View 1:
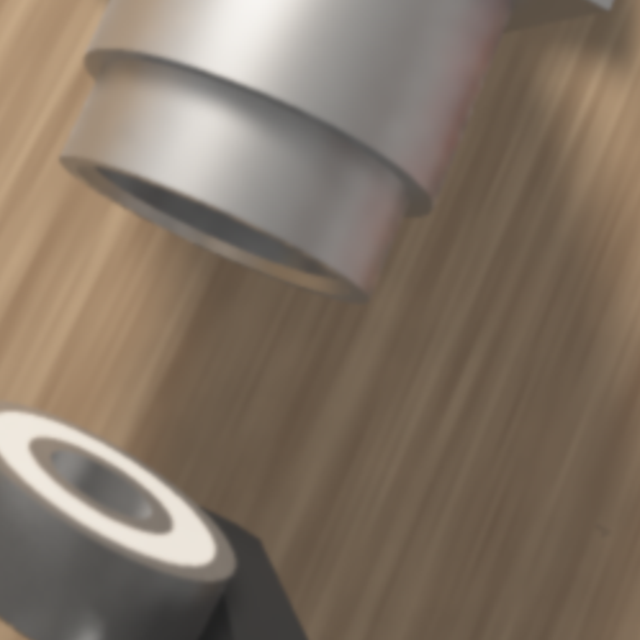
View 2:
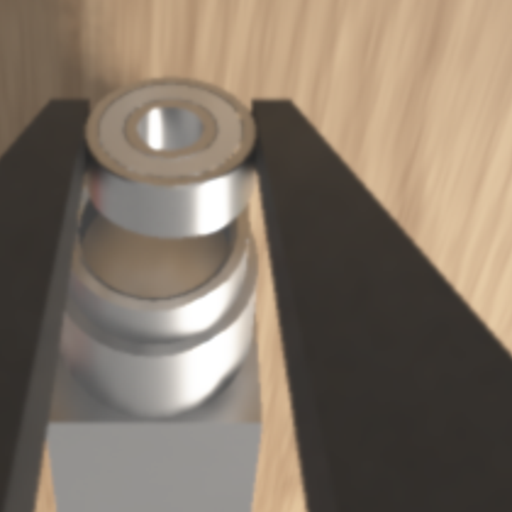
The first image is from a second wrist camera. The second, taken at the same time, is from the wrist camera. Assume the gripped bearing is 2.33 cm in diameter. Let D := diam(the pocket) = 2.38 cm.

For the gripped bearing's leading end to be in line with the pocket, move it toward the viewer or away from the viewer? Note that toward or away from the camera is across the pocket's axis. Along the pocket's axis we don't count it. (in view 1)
Away

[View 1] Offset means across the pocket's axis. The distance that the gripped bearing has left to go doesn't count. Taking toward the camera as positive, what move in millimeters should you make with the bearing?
-7.8 mm

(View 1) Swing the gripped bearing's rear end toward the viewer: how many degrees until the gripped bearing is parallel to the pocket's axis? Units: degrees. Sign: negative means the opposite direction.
+12

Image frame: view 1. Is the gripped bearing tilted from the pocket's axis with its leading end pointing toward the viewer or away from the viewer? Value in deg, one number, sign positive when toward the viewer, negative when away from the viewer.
+12

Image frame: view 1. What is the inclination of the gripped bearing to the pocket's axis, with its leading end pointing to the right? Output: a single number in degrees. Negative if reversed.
+4
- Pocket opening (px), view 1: [208, 230]
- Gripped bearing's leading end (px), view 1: [100, 483]
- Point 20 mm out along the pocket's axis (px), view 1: [114, 445]
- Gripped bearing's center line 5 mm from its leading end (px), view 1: [71, 540]
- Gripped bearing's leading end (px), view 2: [170, 176]
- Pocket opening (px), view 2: [154, 223]
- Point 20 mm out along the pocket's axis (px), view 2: [154, 143]
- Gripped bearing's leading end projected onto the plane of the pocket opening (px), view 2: [169, 267]
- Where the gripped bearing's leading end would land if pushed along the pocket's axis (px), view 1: [216, 220]

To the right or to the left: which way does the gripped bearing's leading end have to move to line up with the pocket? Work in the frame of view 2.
Left

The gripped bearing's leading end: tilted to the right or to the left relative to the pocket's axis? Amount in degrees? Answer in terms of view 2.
0°

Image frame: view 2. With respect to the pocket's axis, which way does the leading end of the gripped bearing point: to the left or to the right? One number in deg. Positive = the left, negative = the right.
0
